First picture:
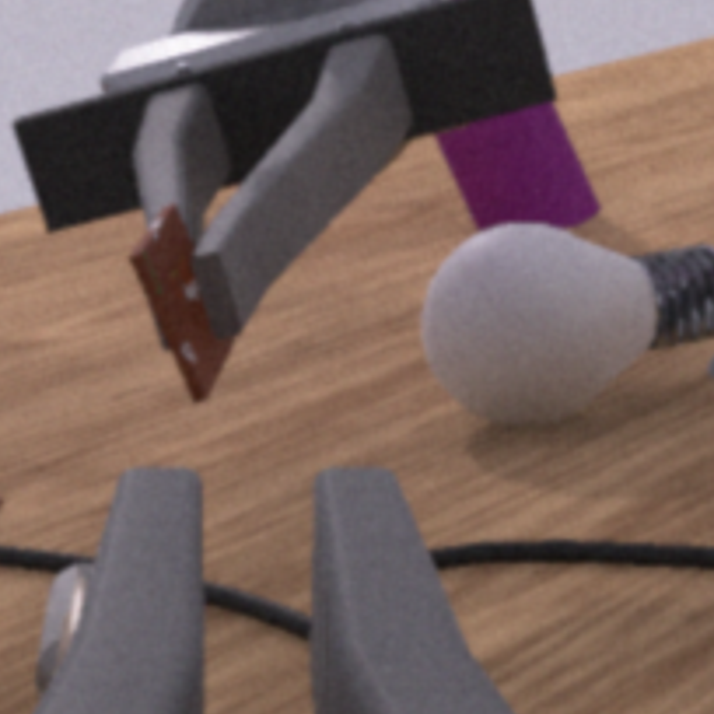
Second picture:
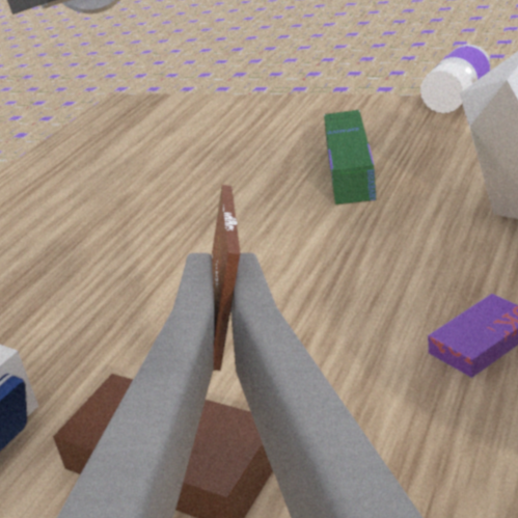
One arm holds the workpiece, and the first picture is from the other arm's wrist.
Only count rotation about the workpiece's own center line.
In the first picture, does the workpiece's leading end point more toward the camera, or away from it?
toward
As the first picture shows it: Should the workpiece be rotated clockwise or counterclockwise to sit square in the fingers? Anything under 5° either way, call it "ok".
clockwise
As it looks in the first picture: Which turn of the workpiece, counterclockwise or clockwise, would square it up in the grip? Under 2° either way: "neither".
clockwise
